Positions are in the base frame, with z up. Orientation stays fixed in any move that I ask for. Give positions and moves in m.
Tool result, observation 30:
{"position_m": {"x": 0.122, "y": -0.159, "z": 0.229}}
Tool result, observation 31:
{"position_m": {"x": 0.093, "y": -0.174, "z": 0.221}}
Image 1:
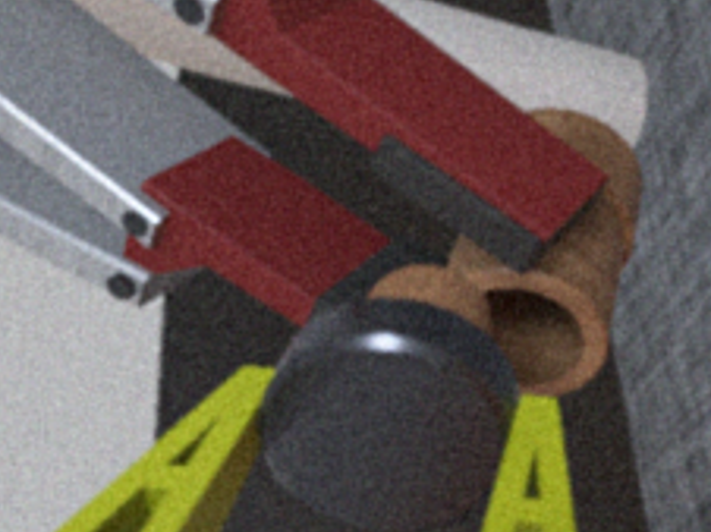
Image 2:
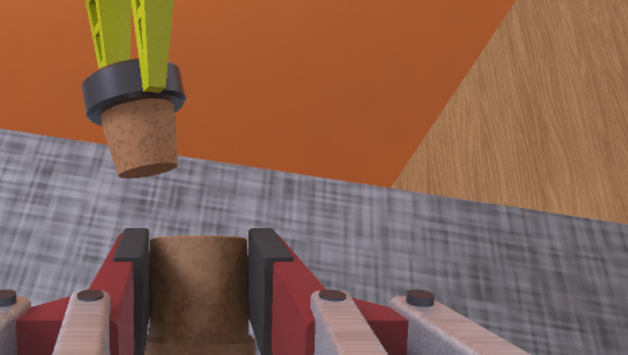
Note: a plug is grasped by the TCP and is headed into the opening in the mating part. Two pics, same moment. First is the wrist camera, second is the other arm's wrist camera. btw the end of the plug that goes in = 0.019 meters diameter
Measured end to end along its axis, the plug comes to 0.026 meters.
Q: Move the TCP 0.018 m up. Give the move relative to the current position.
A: {"x": 0.000, "y": 0.000, "z": 0.018}
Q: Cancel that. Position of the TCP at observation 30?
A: {"x": 0.122, "y": -0.159, "z": 0.229}
